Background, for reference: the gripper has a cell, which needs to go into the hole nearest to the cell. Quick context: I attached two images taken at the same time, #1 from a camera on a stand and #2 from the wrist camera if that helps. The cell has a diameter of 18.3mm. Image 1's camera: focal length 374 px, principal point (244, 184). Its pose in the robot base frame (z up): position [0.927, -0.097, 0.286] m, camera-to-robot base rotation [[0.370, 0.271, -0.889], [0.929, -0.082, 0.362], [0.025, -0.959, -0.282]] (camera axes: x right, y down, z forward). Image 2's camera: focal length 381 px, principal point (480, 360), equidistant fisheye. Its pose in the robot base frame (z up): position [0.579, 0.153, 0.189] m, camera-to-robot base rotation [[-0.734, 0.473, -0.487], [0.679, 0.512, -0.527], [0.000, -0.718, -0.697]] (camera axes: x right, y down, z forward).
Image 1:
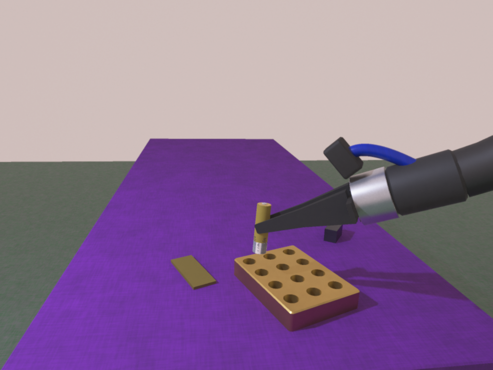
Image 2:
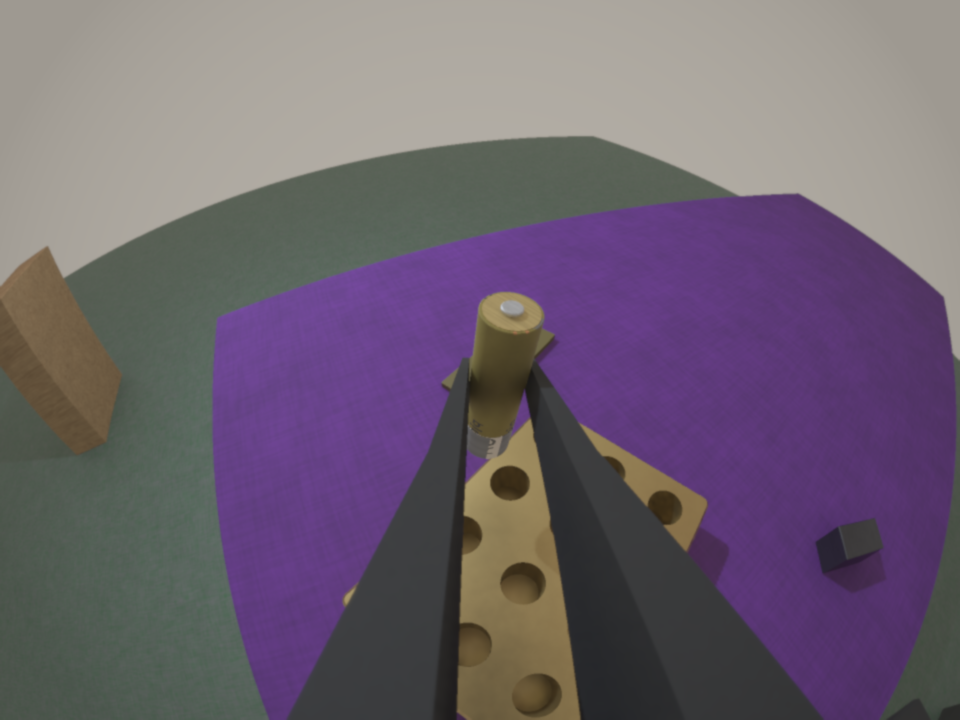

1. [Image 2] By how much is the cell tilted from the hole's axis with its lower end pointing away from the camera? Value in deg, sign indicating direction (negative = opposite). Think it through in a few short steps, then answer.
Lower end at (485, 439)
50 mm back along its center line: (504, 349)
If it were straight, that would be at (487, 345)
The difference has a component of 2.4 px closer to the camera
At about 2.25 px/mm, that's 2.4 / 2.25 = 1.1 mm
Its tail end leans asin(1.1 / 50) = 1° that way, so its lower end points farther from the camera
Answer: +1
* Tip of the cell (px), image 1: (259, 251)
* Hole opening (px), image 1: (261, 272)
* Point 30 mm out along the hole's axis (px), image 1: (262, 252)
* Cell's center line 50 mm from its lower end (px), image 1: (263, 215)
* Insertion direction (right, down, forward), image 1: [-0.03, 0.96, 0.28]
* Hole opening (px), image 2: (510, 482)
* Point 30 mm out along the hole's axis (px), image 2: (514, 449)
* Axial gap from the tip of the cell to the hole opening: 36.5 mm
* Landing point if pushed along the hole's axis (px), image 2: (484, 481)
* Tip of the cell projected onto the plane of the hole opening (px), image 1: (258, 276)
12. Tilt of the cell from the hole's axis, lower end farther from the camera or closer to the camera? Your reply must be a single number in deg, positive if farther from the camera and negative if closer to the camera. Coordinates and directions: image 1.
-5
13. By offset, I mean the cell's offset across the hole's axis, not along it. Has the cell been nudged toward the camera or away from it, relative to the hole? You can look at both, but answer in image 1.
Toward it
